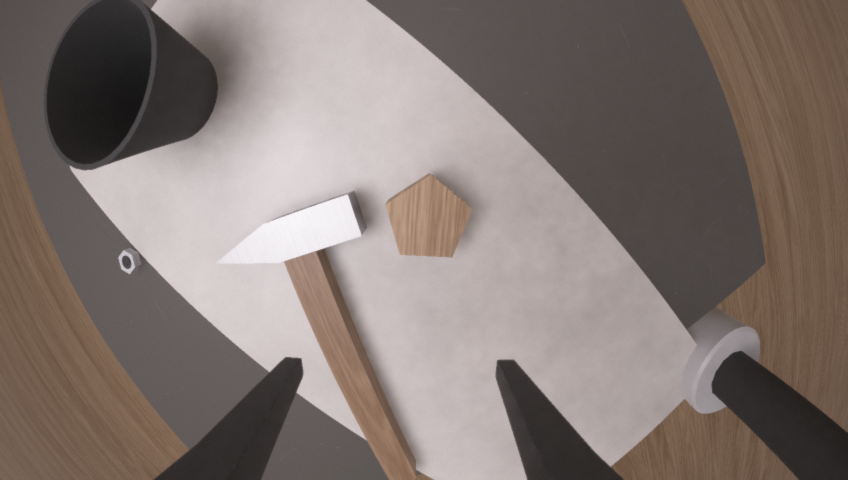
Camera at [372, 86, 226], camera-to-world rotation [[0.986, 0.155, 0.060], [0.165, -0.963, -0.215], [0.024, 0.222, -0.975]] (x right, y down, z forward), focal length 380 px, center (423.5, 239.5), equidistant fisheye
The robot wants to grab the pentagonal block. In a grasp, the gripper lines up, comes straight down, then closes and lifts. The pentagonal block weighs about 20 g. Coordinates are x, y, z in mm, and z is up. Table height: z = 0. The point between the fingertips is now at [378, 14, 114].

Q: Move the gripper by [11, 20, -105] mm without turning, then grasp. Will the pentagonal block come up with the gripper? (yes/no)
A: yes

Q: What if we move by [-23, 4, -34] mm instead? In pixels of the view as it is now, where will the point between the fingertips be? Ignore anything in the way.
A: [349, 311]

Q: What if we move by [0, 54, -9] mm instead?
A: [423, 210]

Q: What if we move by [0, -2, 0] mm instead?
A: [396, 375]
